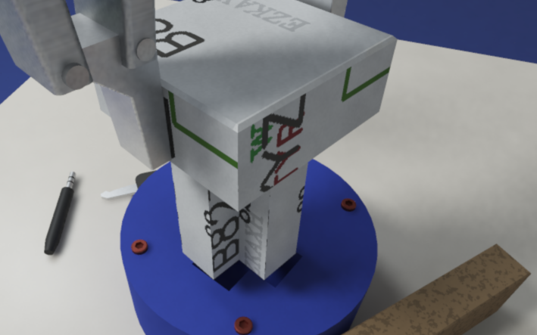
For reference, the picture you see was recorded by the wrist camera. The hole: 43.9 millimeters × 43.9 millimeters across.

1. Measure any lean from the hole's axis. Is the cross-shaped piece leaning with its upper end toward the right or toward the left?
Its upper end is leaning toward the left.

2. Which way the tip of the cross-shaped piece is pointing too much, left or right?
It points too much to the right.

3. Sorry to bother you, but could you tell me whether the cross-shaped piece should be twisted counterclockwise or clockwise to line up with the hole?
Counterclockwise

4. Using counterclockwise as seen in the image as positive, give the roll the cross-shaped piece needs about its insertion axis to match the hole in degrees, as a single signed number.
7

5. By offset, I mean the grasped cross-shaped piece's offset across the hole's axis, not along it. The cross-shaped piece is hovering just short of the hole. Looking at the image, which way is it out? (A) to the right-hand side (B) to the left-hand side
B

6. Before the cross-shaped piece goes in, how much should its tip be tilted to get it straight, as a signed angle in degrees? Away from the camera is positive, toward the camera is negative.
+3°

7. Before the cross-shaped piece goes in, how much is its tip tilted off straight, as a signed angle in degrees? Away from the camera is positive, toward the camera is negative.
-3°

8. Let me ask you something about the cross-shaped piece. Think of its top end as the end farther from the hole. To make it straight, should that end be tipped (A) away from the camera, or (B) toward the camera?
B

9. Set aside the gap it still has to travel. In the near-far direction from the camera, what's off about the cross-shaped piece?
It's too near the camera.
